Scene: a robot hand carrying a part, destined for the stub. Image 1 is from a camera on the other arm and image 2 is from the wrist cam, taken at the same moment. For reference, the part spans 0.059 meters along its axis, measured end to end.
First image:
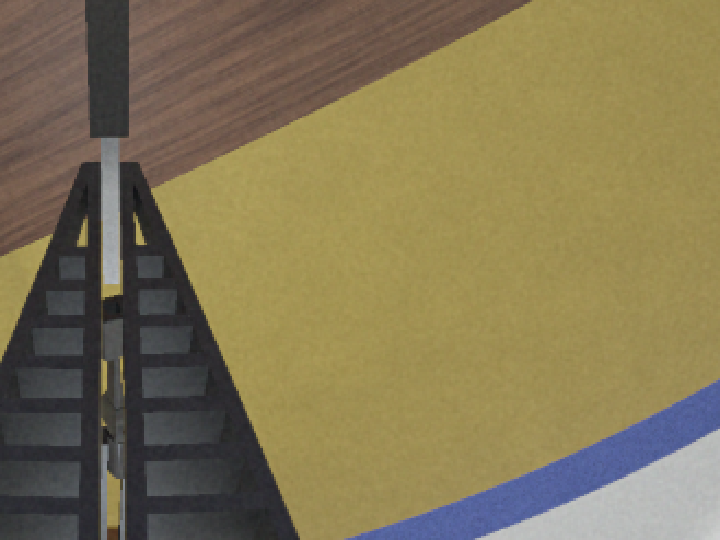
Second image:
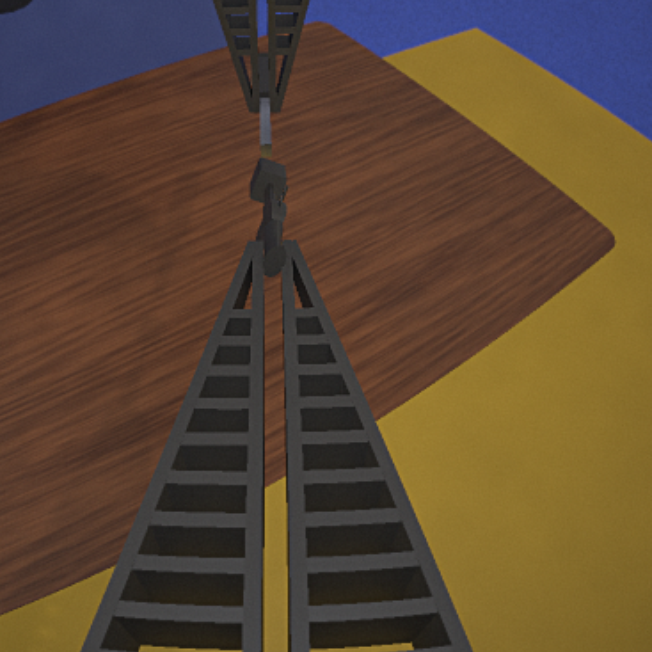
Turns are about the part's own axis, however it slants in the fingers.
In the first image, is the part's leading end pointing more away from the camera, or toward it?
Toward
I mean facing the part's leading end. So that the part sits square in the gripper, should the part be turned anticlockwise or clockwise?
Clockwise
